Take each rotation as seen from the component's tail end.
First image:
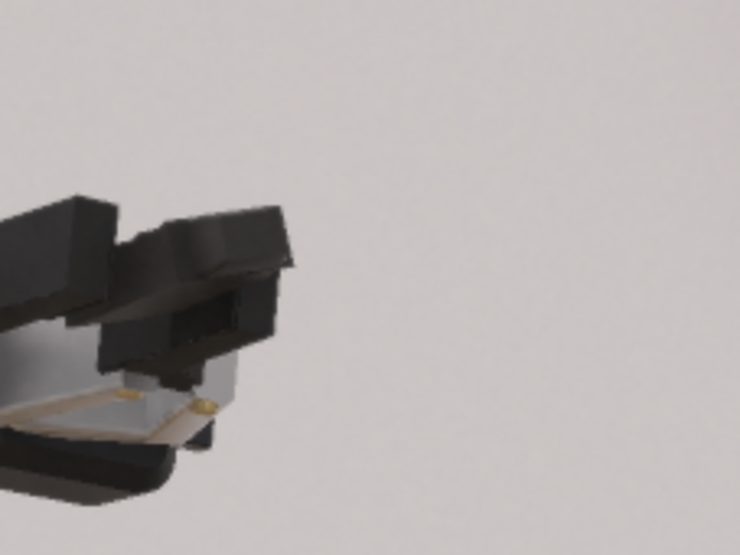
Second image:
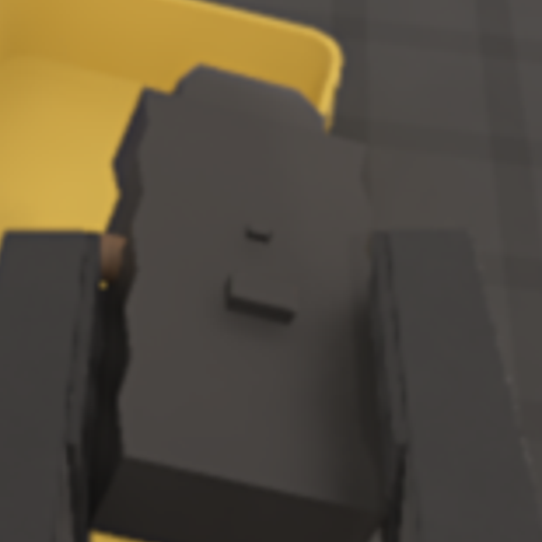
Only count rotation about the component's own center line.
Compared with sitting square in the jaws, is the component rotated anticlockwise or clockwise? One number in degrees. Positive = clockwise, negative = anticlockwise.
+19

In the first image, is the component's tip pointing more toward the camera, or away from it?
Toward

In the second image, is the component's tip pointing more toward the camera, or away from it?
Away
